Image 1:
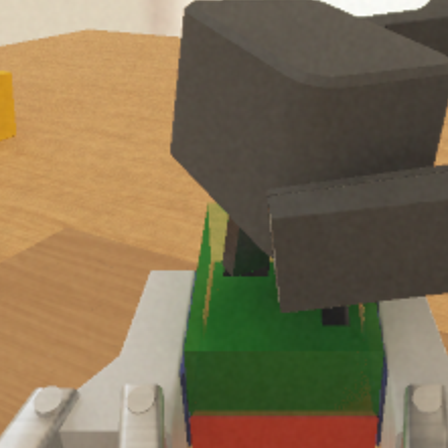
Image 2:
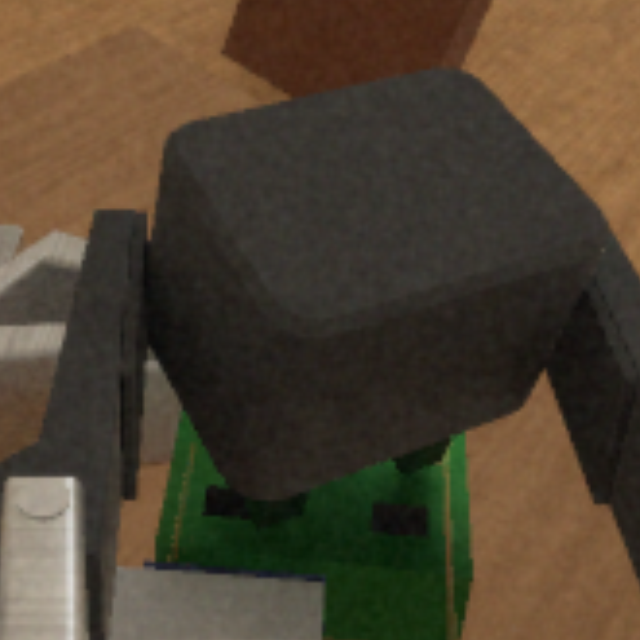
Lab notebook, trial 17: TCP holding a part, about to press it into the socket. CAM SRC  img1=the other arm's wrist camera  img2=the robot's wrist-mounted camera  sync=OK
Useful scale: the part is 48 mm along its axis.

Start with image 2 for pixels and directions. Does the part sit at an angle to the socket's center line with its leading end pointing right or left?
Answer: left
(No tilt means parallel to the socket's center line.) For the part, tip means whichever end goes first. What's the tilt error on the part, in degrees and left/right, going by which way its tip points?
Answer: 8.0° left
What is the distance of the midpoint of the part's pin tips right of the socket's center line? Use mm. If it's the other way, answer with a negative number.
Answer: -2
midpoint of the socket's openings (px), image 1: (283, 266)
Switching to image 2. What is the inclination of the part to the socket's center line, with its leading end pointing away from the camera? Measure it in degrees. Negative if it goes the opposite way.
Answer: 7.9
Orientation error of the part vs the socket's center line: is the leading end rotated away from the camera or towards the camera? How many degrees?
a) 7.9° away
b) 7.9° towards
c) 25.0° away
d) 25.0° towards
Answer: a
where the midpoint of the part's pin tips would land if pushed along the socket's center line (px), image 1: (277, 272)
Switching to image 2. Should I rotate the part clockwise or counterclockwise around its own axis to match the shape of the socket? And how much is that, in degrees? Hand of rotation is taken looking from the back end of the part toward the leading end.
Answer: clockwise, 33.9°
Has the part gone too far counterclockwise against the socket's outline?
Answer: Yes
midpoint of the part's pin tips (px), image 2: (310, 429)
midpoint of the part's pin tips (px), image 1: (277, 257)
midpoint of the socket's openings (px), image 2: (319, 457)
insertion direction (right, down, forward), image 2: [-0.02, 0.82, 0.57]
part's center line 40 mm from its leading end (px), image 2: (375, 225)
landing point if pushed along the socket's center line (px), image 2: (308, 449)
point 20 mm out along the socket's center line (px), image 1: (283, 186)
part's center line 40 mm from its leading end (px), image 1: (307, 68)
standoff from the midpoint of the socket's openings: 4 mm
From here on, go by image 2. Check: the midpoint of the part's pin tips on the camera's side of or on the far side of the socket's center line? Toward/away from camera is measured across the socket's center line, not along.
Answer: far side
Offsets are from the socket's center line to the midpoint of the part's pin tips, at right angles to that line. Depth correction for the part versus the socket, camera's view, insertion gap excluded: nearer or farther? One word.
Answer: nearer
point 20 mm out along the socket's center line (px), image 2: (329, 348)
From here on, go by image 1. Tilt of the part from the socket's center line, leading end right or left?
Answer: left
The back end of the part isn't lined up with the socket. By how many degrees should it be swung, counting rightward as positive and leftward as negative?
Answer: -7.9°
